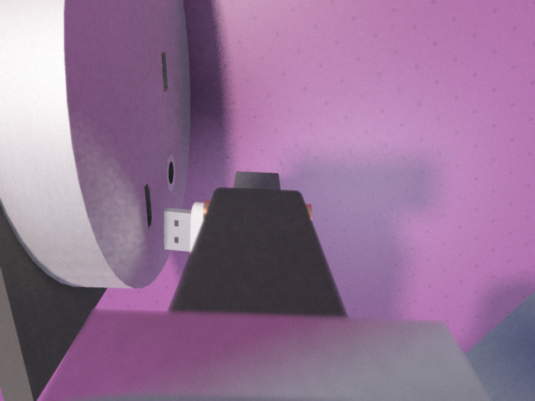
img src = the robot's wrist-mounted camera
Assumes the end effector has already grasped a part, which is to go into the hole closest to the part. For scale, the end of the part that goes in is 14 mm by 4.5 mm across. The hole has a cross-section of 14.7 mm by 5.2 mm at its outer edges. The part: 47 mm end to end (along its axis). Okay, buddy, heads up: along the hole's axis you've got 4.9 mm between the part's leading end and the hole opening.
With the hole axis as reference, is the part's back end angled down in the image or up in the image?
down

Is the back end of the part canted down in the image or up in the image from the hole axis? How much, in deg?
4° down

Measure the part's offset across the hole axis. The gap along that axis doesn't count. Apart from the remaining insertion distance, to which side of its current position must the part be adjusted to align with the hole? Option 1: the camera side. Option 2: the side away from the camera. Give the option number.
1

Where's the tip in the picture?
(165, 227)

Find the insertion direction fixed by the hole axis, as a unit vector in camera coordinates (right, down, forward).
[-1.00, -0.03, 0.01]

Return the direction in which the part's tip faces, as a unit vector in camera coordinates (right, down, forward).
[-1.00, -0.09, -0.01]

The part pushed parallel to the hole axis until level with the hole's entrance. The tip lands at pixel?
(150, 226)

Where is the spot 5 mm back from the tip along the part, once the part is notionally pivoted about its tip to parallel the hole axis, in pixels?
(180, 227)

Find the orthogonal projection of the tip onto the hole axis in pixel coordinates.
(163, 205)
